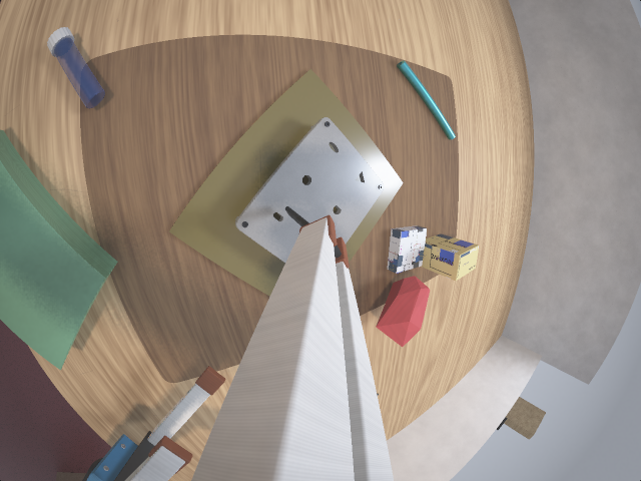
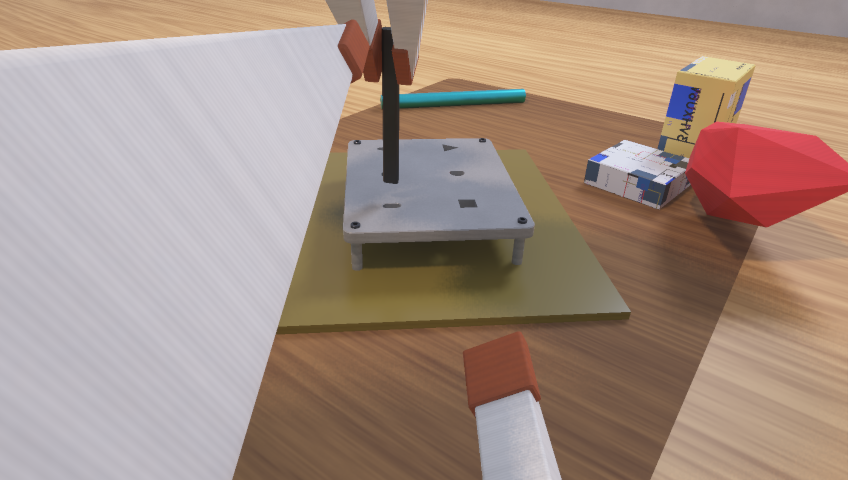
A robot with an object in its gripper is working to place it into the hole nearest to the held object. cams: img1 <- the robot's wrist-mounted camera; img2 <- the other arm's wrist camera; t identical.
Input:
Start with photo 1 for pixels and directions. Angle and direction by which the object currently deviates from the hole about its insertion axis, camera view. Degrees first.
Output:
17° clockwise
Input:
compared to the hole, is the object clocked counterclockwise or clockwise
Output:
clockwise
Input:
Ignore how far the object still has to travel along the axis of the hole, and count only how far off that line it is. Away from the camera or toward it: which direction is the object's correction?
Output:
Toward the camera.
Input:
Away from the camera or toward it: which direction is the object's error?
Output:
Away from the camera.
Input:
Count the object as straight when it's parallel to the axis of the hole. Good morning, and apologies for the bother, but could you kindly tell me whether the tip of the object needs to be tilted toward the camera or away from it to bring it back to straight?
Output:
Toward
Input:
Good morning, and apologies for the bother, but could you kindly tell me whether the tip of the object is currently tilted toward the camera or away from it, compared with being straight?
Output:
Away
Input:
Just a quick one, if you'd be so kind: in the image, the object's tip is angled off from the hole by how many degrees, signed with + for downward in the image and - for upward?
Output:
-7°
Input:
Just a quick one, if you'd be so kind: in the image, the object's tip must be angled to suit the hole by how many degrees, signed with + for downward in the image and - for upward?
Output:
+7°
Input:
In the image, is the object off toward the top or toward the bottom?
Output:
Top
